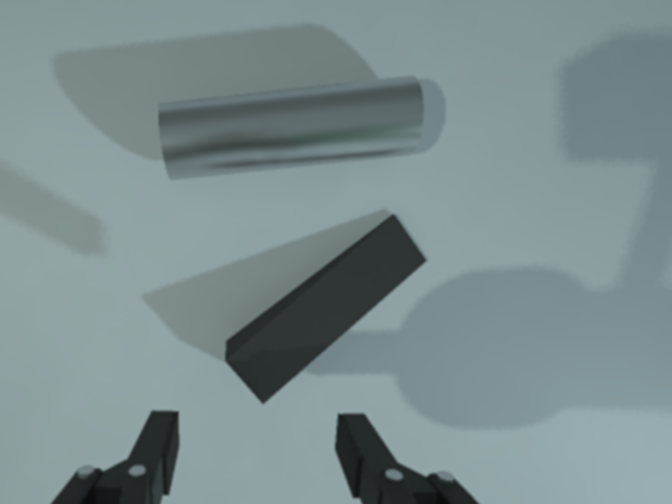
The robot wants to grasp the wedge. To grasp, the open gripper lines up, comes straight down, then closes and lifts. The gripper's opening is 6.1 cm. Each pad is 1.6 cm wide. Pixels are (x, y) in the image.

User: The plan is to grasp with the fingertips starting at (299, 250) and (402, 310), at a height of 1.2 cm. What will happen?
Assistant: It slips out of the fingers as they lift.
